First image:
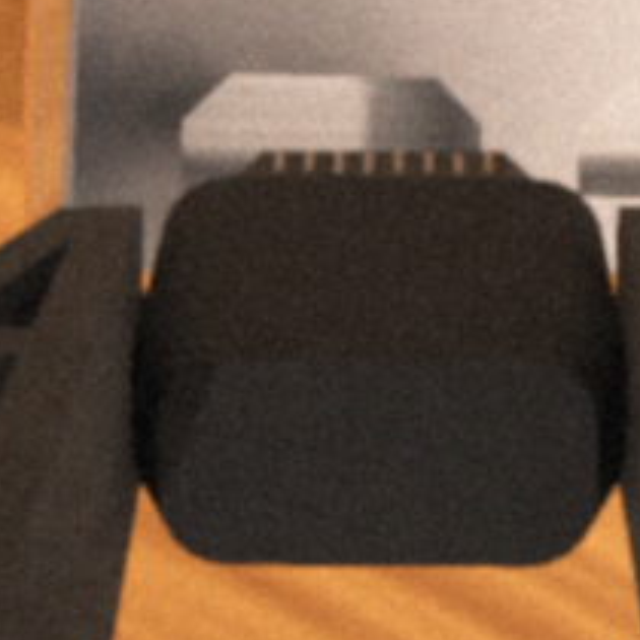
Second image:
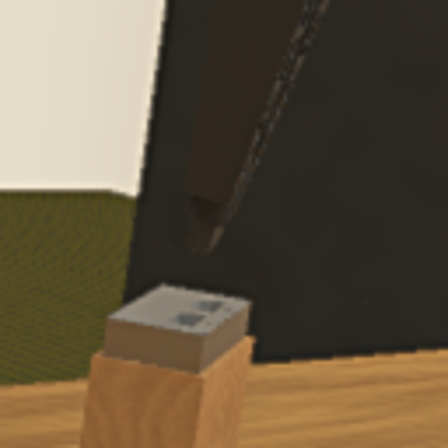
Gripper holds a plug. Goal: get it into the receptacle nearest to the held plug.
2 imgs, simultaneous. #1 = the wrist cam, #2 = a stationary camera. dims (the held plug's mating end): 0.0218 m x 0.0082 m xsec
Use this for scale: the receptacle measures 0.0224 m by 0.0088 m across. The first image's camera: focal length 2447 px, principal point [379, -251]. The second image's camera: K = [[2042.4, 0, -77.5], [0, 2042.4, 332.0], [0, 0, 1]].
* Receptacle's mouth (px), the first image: [333, 135]
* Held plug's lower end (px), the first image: [383, 210]
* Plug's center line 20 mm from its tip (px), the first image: [380, 346]
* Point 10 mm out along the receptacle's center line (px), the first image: [351, 157]
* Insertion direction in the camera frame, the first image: [-0.15, 0.00, 0.99]
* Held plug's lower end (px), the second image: [201, 242]
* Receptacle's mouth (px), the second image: [187, 319]
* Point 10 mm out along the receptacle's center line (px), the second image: [191, 289]
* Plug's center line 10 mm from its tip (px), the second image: [211, 214]
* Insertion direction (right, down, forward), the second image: [-0.12, 0.97, 0.21]
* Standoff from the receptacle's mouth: 25.7 mm
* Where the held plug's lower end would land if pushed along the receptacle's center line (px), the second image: [189, 319]
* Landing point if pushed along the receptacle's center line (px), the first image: [332, 147]
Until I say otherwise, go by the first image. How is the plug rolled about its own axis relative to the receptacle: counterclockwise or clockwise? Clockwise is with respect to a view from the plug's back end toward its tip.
Counterclockwise
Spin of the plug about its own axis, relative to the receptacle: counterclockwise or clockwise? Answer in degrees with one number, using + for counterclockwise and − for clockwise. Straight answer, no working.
3
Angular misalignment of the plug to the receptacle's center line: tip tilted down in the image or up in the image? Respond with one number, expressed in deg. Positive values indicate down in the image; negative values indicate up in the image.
-12
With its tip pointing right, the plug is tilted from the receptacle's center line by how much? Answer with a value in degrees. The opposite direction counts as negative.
9
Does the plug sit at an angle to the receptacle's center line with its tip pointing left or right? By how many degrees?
9° right
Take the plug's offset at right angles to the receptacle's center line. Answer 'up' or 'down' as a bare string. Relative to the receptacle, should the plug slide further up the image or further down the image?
up
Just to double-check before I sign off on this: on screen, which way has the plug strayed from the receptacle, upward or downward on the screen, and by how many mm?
Downward, 0.9 mm
